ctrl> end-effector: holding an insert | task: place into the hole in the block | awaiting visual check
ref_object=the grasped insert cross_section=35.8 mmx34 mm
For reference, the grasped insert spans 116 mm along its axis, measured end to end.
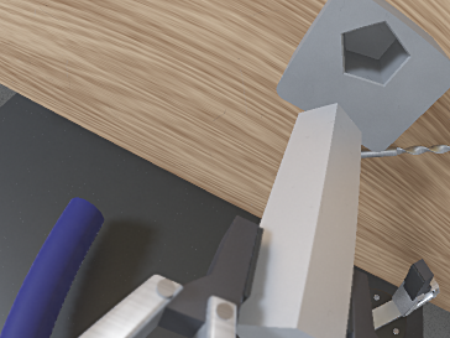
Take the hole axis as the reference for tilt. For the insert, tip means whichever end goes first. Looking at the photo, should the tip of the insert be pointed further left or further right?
It should be pointed further left.
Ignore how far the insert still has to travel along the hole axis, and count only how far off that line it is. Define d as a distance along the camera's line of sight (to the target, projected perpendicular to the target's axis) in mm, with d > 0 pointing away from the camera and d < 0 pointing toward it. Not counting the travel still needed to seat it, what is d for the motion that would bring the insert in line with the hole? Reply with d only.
-34.6
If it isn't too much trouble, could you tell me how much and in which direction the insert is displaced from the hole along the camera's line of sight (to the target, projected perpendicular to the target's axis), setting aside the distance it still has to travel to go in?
34.6 mm away from the camera
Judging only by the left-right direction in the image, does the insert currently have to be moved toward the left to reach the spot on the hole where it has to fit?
No
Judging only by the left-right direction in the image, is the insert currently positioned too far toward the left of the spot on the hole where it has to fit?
Yes
